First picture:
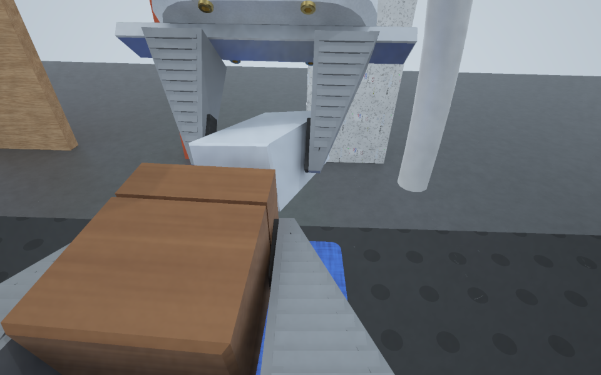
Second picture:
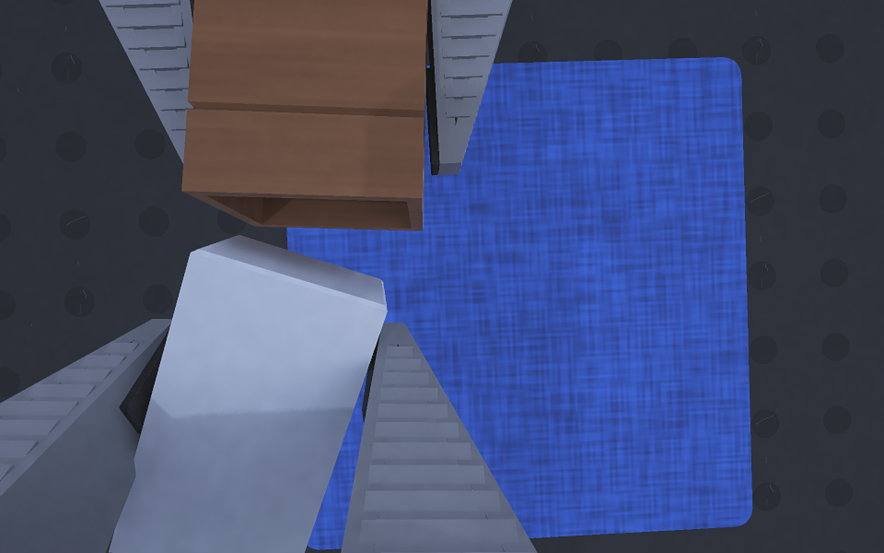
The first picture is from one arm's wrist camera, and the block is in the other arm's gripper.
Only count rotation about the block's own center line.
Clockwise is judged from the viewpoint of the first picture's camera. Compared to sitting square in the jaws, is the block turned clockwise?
no
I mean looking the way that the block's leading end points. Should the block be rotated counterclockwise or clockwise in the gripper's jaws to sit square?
counterclockwise
